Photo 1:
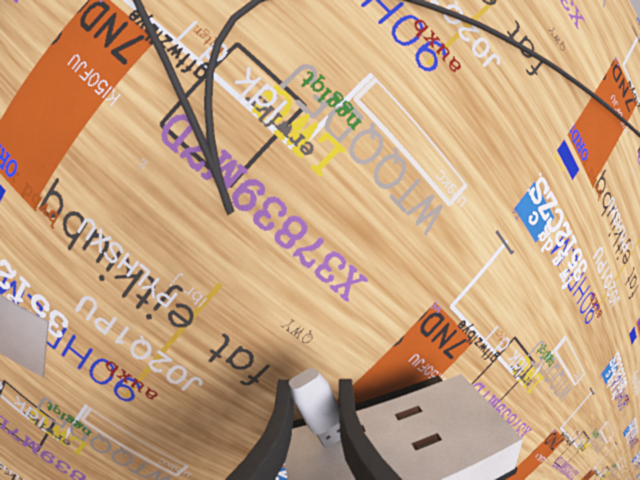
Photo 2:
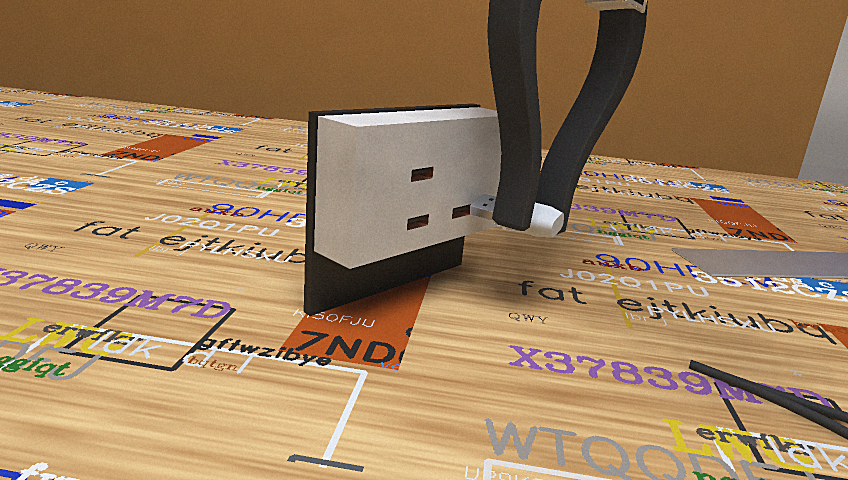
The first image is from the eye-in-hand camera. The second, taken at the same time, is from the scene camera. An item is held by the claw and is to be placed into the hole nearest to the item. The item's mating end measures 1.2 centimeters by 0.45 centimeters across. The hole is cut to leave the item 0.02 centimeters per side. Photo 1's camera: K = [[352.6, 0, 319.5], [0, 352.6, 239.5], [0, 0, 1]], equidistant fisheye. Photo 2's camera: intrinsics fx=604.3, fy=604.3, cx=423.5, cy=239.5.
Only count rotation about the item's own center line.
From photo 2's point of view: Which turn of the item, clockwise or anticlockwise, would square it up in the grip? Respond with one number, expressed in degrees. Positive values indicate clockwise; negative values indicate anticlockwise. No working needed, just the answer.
29
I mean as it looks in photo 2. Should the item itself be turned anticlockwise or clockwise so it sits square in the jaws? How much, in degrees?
clockwise, 29 deg
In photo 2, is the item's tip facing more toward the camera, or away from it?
away
